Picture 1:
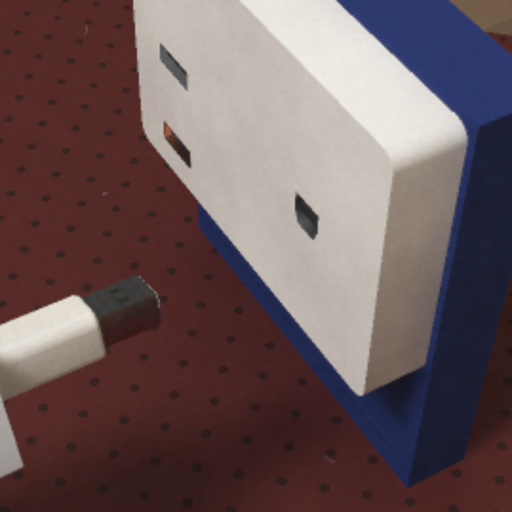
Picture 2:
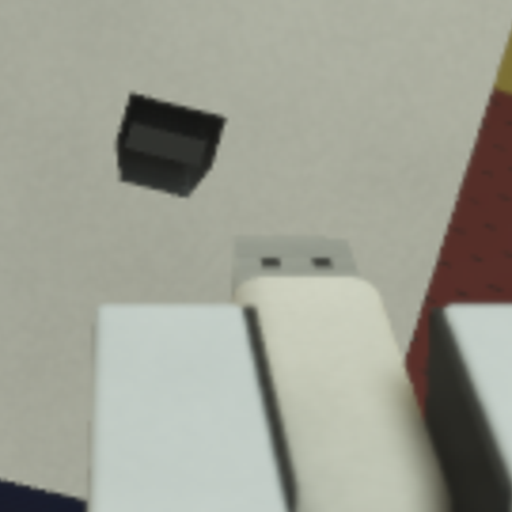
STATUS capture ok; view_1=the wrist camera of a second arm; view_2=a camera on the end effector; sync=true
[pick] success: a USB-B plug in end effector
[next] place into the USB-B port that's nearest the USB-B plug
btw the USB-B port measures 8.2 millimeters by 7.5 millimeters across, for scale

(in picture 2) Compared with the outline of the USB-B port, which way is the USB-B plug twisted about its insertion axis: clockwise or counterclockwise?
It's twisted counterclockwise.
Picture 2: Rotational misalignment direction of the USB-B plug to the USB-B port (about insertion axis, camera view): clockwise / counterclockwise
counterclockwise
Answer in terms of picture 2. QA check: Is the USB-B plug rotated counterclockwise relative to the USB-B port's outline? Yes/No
Yes
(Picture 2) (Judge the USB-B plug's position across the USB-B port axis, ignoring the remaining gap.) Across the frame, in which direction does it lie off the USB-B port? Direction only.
right
